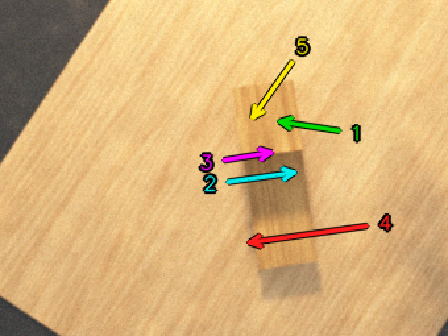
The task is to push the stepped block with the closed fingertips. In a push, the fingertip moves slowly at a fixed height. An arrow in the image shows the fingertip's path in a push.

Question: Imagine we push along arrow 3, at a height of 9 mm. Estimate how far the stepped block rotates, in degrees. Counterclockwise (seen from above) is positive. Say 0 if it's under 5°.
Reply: 0
